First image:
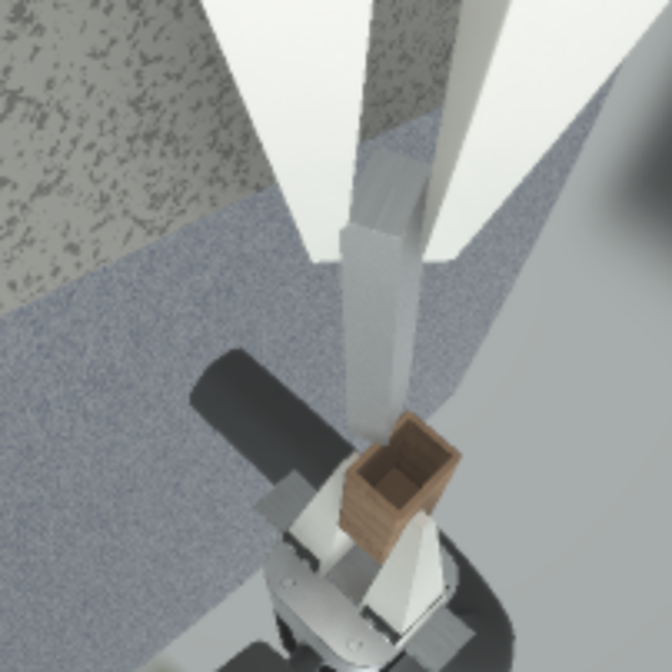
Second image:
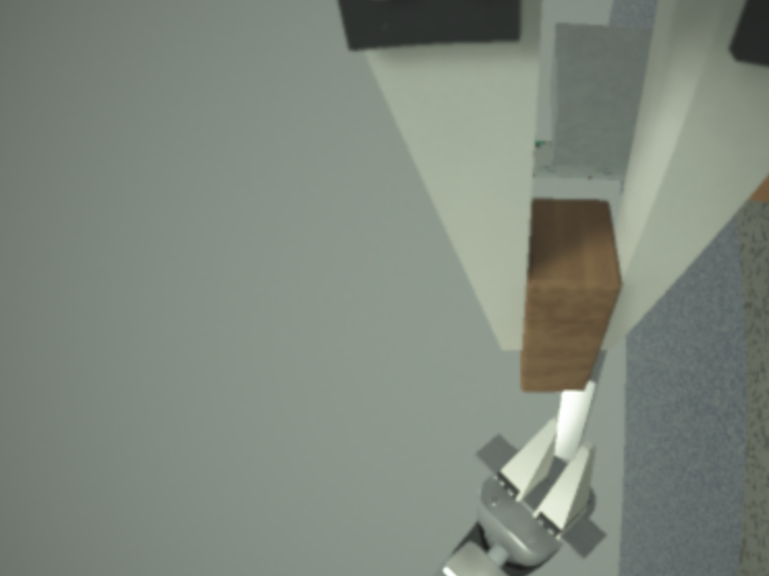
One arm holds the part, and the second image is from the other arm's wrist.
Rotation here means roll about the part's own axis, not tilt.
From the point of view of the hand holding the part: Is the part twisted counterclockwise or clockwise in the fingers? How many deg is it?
Clockwise, 24°
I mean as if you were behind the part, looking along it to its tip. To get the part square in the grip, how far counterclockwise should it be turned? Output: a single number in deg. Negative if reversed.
+24
